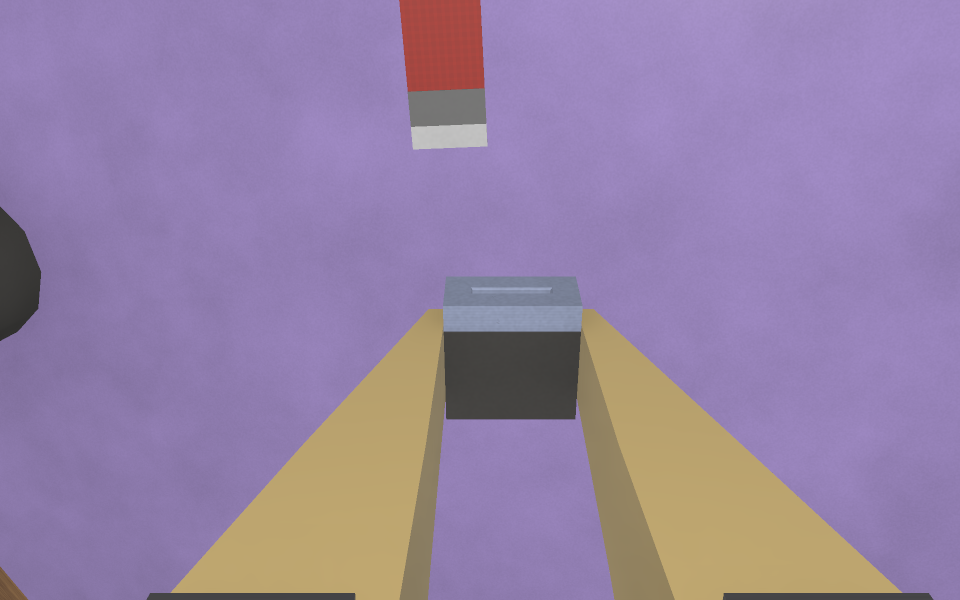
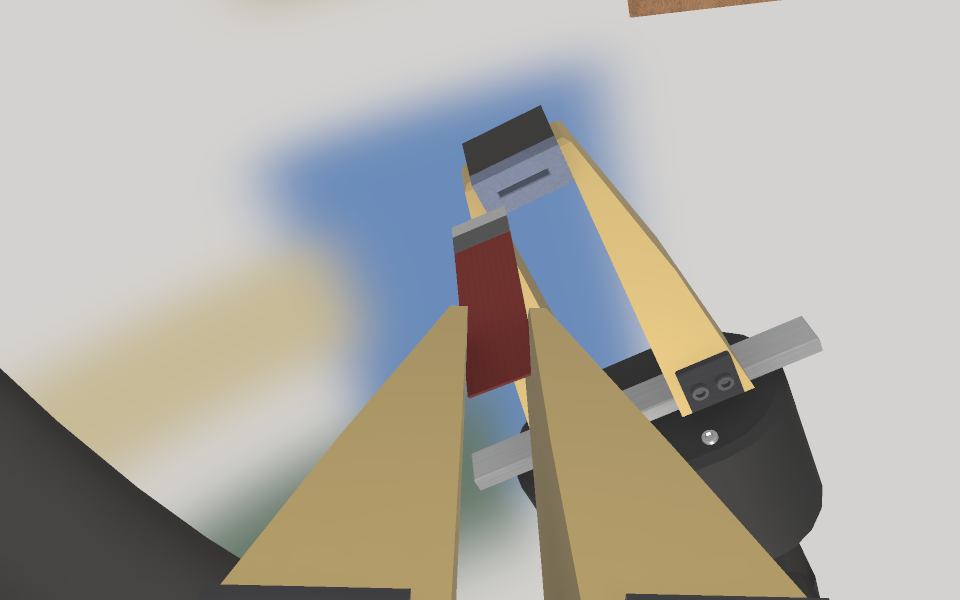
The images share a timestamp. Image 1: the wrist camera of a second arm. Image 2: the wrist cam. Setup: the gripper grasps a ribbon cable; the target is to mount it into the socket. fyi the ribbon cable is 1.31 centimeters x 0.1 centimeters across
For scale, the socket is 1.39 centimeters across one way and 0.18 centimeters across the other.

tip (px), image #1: x=450, y=147
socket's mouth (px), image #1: x=511, y=290
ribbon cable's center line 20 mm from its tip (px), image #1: x=441, y=27
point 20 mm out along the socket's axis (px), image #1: x=513, y=182
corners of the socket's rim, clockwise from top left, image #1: x=472, y=288, x=550, y=288, x=551, y=292, x=472, y=292
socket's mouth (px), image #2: x=523, y=183
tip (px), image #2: x=478, y=218
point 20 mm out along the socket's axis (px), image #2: x=538, y=225
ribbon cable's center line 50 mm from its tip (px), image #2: x=501, y=373
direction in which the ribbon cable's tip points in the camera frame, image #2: [-0.09, -0.63, 0.77]
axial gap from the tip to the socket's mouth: 22.9 mm
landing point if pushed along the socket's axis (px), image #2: x=467, y=169
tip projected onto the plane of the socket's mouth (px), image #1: x=452, y=265

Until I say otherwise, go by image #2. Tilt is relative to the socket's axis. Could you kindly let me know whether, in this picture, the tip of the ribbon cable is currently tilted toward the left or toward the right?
The tip is tilted toward the right.

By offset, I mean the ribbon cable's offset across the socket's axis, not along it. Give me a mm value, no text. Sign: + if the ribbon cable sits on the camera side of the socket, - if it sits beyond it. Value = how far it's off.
8.4

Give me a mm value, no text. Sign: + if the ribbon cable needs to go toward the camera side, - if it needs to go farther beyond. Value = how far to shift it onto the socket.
-8.4

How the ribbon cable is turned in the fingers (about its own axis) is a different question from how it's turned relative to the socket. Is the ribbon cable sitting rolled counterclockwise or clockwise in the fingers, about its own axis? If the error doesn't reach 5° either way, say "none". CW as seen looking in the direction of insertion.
counterclockwise

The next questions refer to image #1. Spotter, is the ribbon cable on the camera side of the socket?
No

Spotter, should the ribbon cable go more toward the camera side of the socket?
Yes
